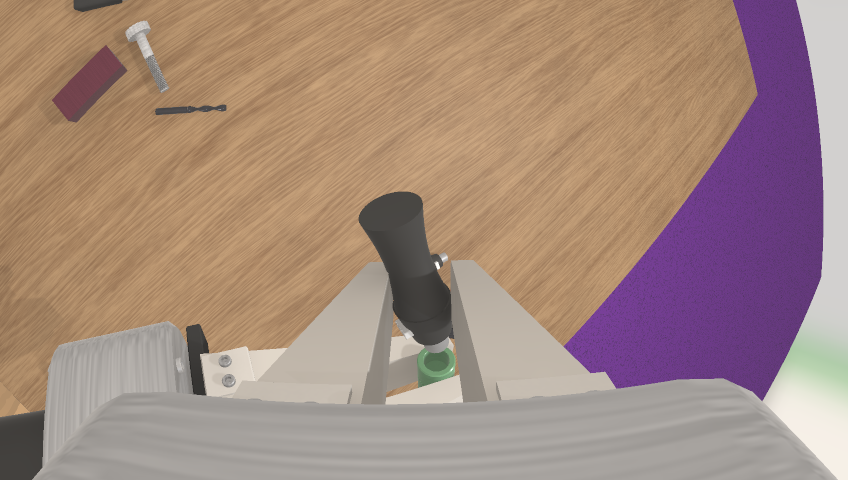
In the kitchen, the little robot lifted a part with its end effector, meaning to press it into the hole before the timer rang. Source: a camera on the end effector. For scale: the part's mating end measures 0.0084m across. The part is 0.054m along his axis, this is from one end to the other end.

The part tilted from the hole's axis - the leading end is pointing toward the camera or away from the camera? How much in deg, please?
4° toward

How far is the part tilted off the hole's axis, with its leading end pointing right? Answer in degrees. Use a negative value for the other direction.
13

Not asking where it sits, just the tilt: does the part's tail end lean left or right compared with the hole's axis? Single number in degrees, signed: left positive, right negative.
13

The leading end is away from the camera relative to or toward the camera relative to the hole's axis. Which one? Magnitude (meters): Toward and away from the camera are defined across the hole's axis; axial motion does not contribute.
0.0029 m away

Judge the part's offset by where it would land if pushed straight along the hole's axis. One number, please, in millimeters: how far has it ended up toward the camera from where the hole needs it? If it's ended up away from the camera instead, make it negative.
-2.9 mm
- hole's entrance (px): (436, 359)
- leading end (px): (436, 343)
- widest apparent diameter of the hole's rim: 26 px
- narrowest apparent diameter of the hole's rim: 22 px
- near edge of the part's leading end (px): (436, 353)
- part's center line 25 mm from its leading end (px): (418, 291)
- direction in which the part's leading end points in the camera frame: [0.23, 0.77, 0.60]
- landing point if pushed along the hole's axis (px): (436, 352)
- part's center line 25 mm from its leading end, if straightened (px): (437, 294)
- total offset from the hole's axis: 0.0029 m
